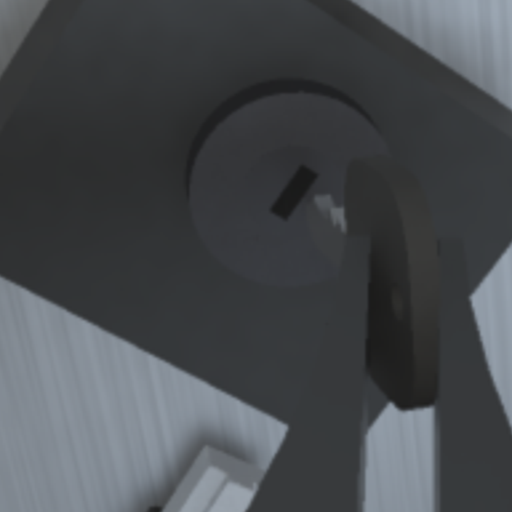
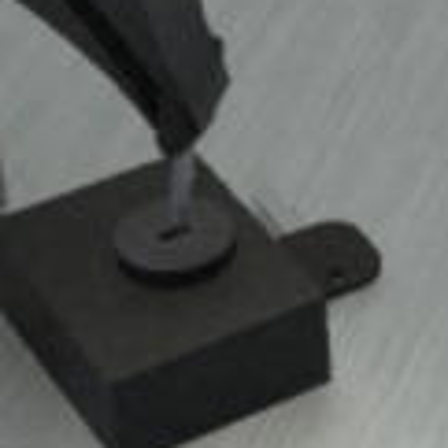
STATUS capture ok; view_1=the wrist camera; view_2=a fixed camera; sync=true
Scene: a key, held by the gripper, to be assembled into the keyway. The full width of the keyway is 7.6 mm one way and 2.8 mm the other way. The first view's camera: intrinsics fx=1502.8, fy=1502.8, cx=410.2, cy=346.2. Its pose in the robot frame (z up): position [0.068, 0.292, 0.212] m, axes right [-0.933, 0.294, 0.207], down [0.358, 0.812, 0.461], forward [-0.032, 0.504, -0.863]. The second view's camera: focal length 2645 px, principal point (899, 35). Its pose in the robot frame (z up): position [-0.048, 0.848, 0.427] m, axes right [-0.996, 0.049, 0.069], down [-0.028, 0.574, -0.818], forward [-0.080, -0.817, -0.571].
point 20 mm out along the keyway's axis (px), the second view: (166, 164)
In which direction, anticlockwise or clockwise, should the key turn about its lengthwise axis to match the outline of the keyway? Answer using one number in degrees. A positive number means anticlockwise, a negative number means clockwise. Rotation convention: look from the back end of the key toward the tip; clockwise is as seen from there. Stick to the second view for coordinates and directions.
-37
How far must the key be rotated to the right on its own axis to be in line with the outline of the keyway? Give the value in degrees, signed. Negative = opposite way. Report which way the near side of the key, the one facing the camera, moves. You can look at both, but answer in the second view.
-37
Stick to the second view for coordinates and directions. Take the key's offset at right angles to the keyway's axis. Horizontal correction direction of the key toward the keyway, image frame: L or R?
L
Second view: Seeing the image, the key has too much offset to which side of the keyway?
The right
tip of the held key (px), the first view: (314, 211)
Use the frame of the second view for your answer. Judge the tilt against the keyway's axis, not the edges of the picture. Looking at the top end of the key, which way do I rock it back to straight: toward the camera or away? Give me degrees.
Toward the camera, 6°
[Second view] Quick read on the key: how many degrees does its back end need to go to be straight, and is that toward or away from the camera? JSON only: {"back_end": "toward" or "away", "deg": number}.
{"back_end": "toward", "deg": 6}
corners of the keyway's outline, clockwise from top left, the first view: (301, 163), (319, 174), (286, 221), (268, 210)
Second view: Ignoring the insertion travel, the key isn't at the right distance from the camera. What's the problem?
It's too close to the camera.
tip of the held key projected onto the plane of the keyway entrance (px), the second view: (179, 238)
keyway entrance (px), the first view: (293, 192)
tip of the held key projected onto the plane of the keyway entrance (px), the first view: (310, 201)
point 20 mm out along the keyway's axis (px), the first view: (317, 256)
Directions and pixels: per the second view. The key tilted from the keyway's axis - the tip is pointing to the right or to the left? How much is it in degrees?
left, 9°
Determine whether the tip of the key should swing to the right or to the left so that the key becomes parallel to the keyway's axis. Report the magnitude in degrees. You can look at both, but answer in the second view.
right, 9°
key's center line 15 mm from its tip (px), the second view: (183, 172)
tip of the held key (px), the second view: (178, 228)
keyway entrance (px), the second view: (174, 233)
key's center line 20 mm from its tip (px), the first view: (354, 247)
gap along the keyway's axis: 0.003 m
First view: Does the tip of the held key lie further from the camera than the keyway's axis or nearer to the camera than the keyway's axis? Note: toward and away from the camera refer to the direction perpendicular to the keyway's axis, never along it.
further
